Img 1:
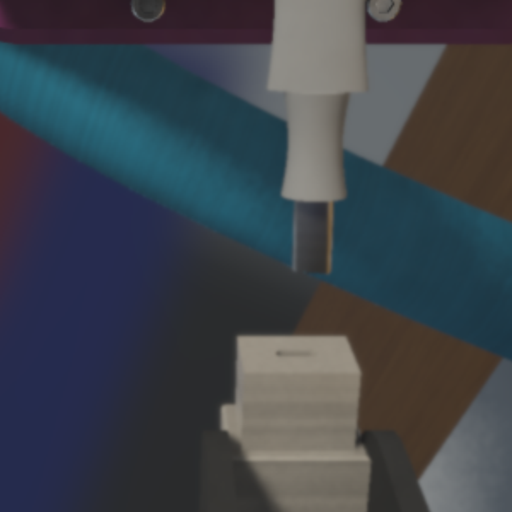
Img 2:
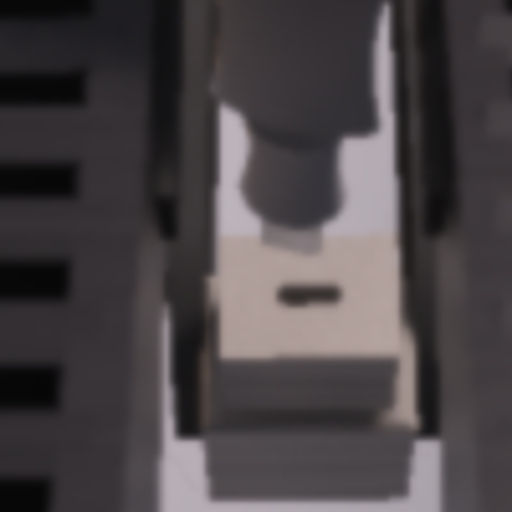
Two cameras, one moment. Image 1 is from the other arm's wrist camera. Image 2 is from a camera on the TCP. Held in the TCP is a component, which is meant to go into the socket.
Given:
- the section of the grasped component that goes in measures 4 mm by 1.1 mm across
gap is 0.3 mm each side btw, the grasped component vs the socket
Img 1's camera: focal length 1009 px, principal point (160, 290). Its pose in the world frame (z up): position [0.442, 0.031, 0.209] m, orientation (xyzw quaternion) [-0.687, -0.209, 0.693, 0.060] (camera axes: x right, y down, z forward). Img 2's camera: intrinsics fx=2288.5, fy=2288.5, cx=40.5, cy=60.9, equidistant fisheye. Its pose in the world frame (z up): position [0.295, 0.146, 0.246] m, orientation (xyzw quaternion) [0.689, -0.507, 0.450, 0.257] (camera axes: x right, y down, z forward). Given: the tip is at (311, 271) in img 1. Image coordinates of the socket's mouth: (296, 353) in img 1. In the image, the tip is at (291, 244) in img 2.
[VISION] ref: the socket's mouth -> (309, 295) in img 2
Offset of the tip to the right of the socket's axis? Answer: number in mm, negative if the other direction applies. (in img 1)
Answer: 1.1
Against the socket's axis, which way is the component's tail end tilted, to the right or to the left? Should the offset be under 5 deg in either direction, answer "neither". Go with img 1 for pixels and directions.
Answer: neither
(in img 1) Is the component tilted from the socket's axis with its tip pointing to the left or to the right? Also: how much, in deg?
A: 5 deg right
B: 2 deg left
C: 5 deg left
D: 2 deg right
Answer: D
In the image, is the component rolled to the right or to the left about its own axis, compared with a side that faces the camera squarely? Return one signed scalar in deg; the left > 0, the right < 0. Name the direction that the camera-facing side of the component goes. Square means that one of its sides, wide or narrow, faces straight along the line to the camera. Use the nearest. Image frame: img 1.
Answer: 7
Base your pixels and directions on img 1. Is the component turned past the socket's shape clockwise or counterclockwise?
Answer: clockwise
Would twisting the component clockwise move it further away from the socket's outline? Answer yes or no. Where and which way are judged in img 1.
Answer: Yes
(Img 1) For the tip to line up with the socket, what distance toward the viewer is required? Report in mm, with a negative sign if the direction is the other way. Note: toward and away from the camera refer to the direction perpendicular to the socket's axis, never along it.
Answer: 1.0
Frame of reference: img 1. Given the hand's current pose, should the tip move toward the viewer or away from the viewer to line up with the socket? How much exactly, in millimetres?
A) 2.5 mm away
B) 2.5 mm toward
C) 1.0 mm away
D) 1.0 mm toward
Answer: D
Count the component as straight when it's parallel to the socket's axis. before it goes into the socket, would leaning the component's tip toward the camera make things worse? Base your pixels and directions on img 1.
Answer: yes
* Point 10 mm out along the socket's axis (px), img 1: (301, 266)
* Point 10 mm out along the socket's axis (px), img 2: (309, 227)
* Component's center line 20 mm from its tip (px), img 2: (295, 98)
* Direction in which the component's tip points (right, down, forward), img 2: [0.08, 0.48, 0.87]
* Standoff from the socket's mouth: 9.1 mm
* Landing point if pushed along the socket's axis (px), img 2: (291, 305)
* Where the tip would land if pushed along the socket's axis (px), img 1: (306, 350)
